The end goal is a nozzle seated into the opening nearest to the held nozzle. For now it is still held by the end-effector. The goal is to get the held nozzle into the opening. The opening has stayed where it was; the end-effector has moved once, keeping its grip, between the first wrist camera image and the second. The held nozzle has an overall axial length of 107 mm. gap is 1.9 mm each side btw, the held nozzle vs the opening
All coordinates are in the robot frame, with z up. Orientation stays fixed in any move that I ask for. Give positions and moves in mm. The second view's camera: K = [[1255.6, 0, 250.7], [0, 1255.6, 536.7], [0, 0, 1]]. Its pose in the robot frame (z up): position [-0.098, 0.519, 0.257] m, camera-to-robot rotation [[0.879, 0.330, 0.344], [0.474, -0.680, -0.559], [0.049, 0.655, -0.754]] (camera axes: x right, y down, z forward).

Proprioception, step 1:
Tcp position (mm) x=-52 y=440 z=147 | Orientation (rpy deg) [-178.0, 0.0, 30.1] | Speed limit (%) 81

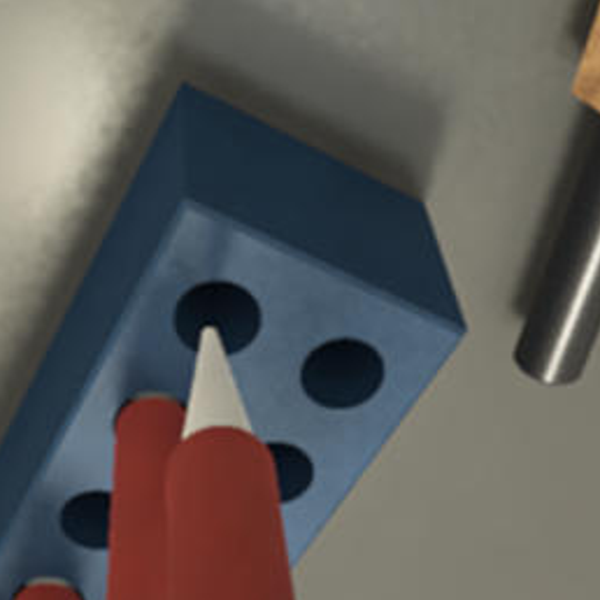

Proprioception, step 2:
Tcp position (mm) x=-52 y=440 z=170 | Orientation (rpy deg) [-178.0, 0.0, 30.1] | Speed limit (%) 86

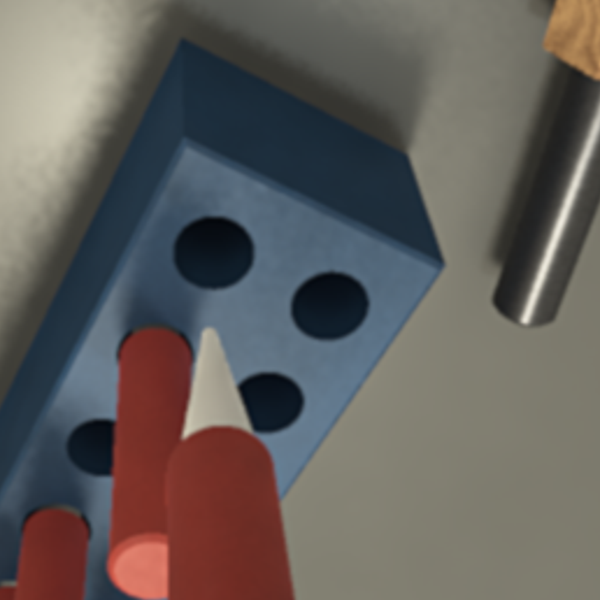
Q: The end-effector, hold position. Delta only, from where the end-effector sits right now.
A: x=0 y=0 z=0

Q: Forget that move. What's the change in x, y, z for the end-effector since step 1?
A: x=0 y=0 z=23

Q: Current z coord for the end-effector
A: 170
